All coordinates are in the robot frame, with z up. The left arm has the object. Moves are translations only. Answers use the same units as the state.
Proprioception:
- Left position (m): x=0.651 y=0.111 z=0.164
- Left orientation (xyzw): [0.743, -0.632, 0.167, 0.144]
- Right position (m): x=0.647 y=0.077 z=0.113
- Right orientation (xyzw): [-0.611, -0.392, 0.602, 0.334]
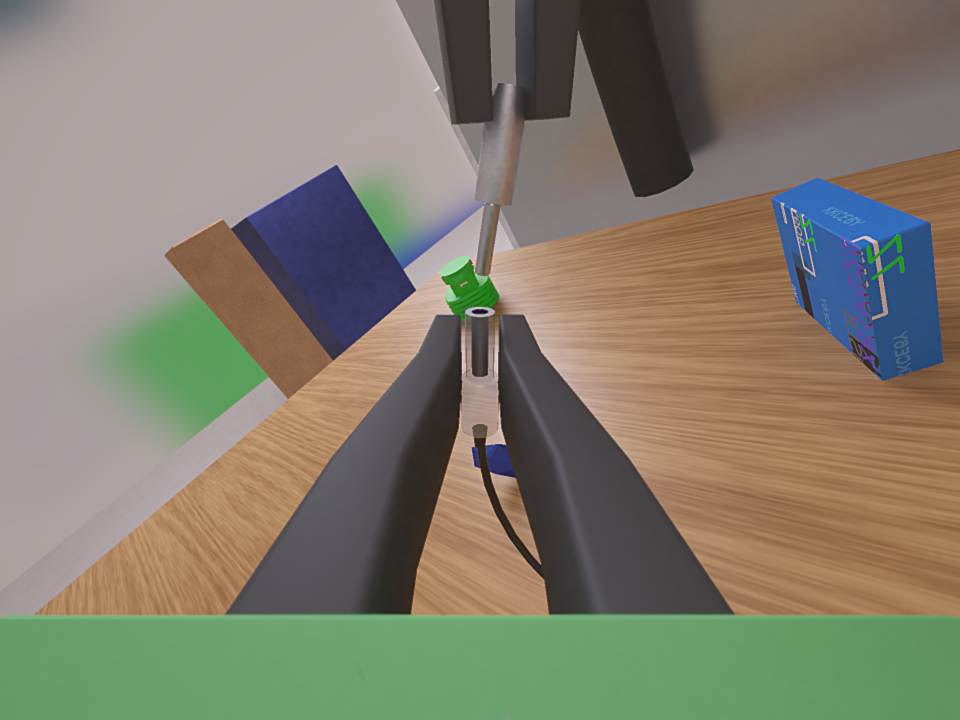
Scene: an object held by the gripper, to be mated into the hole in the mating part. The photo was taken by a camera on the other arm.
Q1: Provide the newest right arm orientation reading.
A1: [-0.611, -0.392, 0.602, 0.334]
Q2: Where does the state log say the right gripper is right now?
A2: x=0.647 y=0.077 z=0.113
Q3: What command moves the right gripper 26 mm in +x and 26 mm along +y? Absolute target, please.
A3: x=0.673 y=0.103 z=0.113
